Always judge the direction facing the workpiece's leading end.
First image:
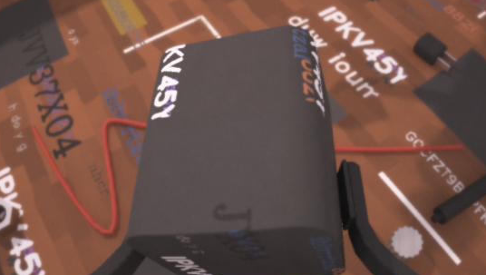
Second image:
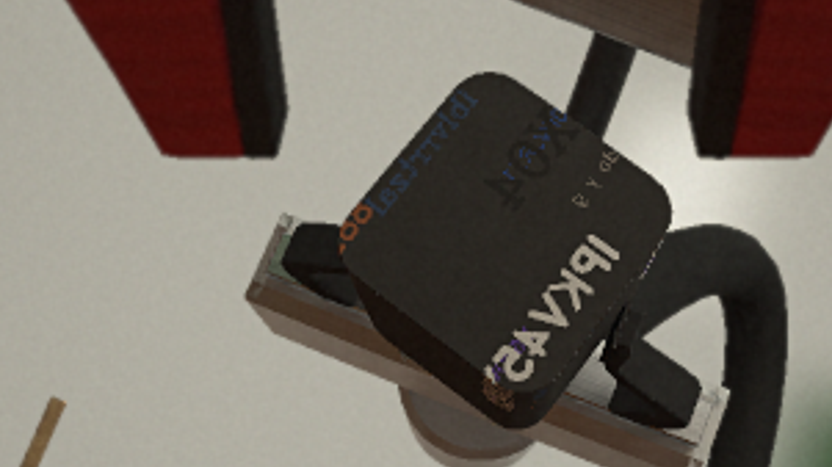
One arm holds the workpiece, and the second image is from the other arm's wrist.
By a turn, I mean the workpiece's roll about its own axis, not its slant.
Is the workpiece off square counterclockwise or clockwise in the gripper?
Clockwise
